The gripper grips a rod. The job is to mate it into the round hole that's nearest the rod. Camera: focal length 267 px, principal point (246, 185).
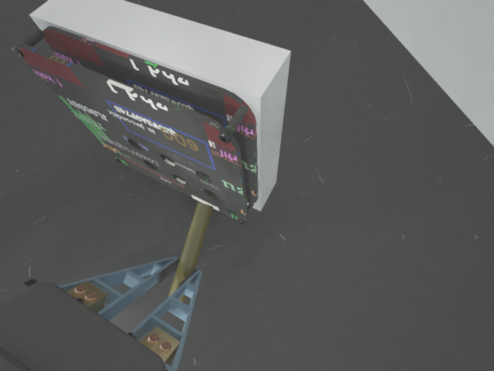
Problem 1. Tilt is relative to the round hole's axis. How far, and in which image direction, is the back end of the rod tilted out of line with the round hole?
15° to the right
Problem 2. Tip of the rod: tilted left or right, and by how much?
Left by 15°
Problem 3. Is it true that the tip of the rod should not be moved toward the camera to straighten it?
Yes
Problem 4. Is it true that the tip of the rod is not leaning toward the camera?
No
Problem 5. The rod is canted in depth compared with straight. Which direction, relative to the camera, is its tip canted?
Toward the camera
